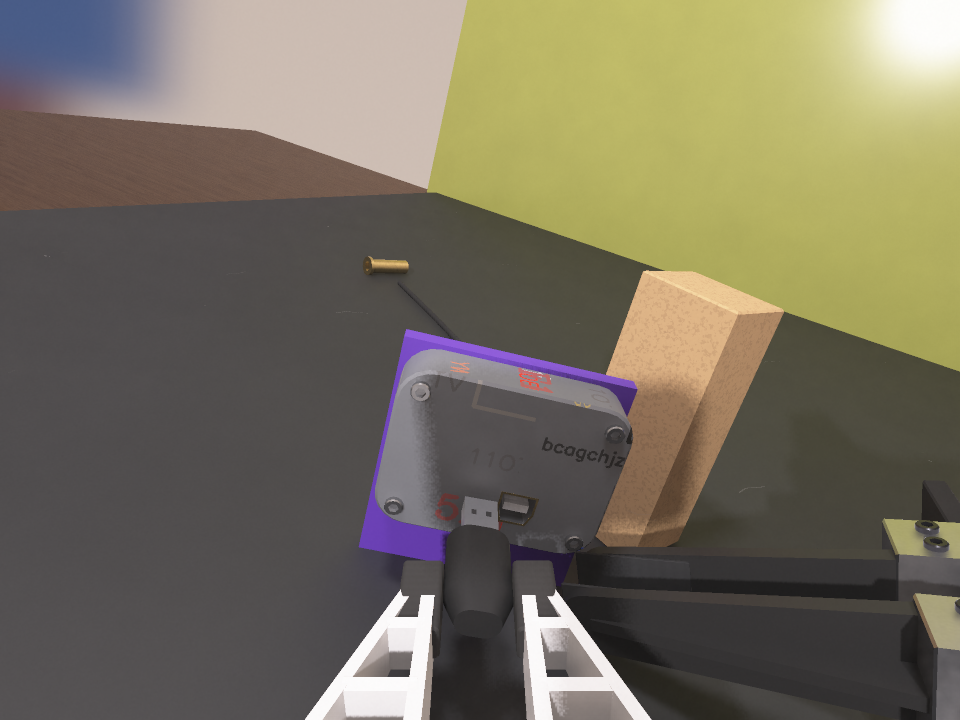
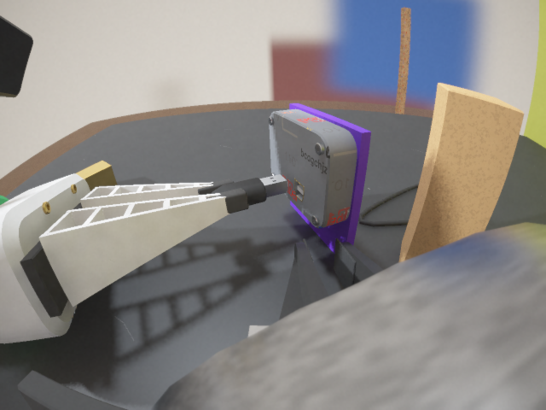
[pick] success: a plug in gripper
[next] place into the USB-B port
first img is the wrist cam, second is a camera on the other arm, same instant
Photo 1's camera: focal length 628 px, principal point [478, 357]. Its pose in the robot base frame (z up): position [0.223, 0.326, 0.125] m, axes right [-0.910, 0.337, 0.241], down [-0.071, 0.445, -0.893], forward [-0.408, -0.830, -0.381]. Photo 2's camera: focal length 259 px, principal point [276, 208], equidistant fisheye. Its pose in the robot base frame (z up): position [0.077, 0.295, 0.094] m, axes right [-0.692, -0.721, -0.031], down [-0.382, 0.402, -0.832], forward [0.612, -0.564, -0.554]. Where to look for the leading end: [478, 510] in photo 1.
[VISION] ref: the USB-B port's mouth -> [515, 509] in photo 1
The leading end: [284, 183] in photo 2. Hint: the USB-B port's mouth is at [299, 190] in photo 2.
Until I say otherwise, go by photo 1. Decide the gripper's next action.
Shift the plug 9 mm right and 3 mm farther from the camera. Then push it straight in.
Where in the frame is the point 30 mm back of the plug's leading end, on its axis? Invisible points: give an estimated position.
[478, 602]
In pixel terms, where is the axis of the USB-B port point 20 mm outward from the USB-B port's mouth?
[520, 564]
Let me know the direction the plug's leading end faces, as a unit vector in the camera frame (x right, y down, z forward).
[0.00, -0.39, 0.92]
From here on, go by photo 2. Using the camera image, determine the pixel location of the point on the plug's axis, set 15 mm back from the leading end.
[255, 190]
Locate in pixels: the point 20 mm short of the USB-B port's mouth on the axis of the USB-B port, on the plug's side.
[259, 200]
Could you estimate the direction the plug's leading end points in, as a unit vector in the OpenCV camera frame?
[0.92, -0.24, 0.32]
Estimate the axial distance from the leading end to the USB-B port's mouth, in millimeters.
3 mm
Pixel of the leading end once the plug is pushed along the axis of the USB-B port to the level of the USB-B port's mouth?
[289, 182]
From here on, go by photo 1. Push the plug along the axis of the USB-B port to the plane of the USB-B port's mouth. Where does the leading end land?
[478, 502]
